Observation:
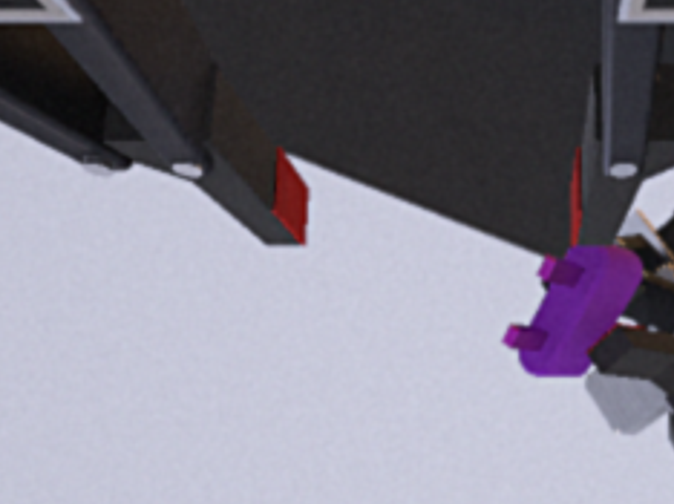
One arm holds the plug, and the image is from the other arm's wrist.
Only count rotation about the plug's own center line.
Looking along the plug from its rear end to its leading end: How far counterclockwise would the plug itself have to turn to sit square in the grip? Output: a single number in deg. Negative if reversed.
18.7
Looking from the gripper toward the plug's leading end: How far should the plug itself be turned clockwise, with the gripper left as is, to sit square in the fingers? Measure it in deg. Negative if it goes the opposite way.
-18.7
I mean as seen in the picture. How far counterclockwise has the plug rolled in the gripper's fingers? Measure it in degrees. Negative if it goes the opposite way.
18.7
